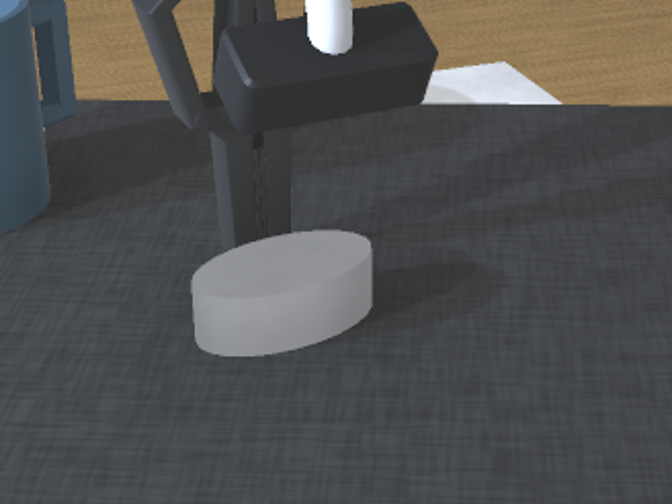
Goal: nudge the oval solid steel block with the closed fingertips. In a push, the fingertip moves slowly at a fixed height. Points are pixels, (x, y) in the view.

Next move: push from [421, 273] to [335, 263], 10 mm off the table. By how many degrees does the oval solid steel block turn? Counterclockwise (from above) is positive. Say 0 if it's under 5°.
28
